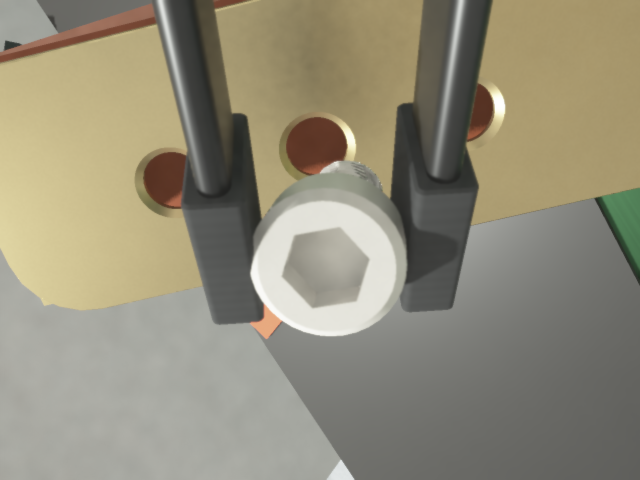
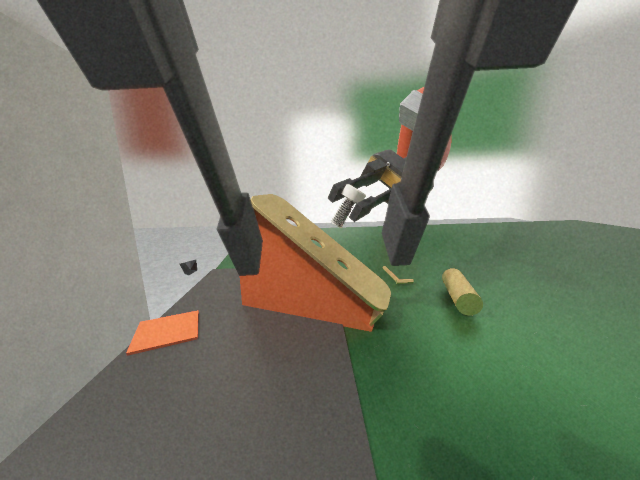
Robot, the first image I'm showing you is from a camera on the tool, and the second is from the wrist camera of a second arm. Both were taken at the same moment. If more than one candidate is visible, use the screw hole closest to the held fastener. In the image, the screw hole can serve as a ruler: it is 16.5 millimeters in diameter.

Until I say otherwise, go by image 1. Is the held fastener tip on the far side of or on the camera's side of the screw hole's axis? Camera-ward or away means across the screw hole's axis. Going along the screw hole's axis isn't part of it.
Far side
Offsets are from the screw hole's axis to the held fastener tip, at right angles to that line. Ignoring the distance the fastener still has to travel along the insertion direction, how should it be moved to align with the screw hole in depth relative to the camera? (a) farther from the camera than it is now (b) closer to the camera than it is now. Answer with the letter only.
b
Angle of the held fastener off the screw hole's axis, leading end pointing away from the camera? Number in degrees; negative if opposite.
8.7
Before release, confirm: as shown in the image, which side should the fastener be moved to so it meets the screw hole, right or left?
Left
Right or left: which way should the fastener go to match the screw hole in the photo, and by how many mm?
Left, 5.5 mm
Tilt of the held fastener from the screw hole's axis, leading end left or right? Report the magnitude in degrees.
7.9° right
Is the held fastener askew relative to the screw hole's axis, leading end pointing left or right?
Right
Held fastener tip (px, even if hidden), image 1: [348, 194]
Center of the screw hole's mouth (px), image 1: [317, 149]
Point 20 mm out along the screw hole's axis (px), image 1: [320, 176]
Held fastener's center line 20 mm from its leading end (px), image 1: [340, 221]
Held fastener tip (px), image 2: [336, 224]
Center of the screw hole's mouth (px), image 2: [317, 242]
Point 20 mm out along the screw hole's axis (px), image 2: [327, 229]
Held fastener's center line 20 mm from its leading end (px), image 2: [345, 209]
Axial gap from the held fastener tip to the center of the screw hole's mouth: 31.4 mm
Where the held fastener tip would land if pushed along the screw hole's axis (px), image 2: [320, 245]
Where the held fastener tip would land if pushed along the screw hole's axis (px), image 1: [338, 149]
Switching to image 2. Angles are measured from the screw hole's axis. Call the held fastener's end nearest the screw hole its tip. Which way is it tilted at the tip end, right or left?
right
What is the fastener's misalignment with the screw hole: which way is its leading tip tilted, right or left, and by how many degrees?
Right, 5.9 degrees
